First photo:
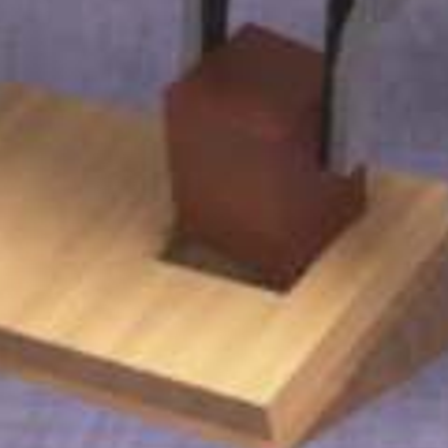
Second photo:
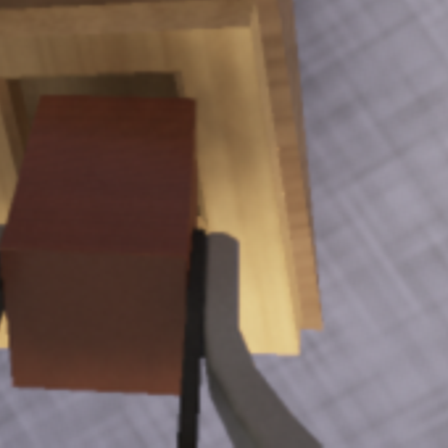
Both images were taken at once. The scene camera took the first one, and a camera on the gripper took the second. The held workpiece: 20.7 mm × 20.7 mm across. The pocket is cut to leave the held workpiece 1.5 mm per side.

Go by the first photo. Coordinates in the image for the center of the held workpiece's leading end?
(271, 223)

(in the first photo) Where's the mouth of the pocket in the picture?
(256, 225)

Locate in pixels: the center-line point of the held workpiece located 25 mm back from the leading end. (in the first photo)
(261, 98)

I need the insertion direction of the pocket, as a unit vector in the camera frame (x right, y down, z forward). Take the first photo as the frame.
[0.26, 0.79, 0.56]

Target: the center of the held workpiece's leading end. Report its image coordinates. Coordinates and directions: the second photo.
(120, 159)

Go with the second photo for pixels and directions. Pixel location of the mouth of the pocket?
(101, 154)

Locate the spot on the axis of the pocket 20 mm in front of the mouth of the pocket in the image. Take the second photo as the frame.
(67, 260)

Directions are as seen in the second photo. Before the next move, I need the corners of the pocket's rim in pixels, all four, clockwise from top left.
(2, 84), (172, 78), (198, 222), (36, 222)

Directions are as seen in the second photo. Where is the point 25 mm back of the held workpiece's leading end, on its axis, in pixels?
(99, 299)

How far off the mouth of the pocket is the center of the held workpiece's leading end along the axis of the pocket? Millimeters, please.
1.2 mm

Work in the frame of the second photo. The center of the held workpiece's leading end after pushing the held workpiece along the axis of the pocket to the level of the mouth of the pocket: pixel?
(122, 153)

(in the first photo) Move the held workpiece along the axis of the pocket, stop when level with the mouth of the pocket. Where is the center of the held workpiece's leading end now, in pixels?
(273, 229)

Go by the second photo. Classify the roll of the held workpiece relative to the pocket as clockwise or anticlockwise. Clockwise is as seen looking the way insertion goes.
clockwise

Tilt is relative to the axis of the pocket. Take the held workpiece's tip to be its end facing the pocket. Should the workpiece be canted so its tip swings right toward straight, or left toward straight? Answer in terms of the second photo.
Right

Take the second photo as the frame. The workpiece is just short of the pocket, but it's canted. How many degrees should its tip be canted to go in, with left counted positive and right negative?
-5°

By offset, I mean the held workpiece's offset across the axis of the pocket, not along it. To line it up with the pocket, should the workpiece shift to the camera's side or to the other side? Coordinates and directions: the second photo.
the other side

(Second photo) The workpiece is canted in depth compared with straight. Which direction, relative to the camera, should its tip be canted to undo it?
Toward the camera

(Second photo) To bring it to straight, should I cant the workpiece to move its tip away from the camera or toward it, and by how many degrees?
Tip toward the camera, 2°
